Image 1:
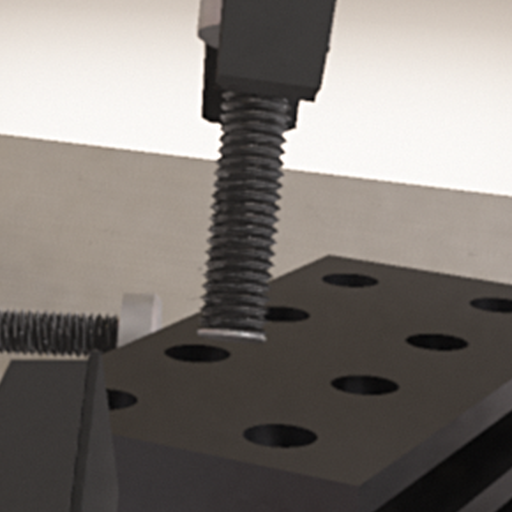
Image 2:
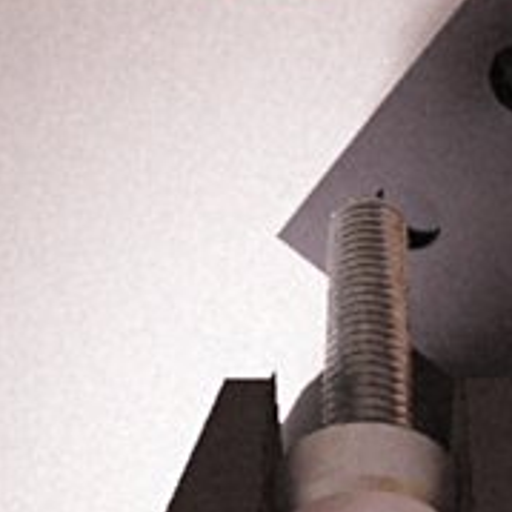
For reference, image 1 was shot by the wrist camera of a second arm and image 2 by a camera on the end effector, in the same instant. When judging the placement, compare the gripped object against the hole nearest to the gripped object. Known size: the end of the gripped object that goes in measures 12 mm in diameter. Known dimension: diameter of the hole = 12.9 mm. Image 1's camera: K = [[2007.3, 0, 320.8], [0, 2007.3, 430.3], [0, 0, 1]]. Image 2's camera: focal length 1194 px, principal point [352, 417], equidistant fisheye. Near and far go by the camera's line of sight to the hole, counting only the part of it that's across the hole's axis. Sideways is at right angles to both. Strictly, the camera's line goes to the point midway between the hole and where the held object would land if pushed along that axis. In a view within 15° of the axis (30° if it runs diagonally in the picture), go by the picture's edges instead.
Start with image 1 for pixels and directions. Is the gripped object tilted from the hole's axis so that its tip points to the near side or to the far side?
Near side
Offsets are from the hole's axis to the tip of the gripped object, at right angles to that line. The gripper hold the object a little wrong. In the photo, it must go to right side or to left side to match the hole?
Right side
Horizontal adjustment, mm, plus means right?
9 mm
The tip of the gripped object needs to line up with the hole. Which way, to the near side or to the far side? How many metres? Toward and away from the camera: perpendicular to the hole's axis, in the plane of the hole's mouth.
0.001 m to the far side
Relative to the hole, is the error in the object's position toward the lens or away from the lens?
Toward the lens
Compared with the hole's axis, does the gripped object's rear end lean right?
Yes
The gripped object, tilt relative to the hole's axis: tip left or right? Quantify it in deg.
3.6 deg left
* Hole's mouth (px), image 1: [280, 435]
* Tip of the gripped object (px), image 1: [231, 338]
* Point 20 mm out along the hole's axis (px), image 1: [285, 322]
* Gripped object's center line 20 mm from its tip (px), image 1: [244, 220]
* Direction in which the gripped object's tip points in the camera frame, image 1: [-0.11, 0.99, -0.06]
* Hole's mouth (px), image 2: [405, 217]
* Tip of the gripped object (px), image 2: [367, 224]
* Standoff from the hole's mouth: 0.017 m
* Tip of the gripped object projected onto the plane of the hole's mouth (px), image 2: [405, 171]
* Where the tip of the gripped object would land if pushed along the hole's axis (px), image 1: [227, 435]
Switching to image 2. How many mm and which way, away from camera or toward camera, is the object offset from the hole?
8 mm toward the camera.
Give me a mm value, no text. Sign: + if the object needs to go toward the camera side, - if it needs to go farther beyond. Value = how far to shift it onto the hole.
-8
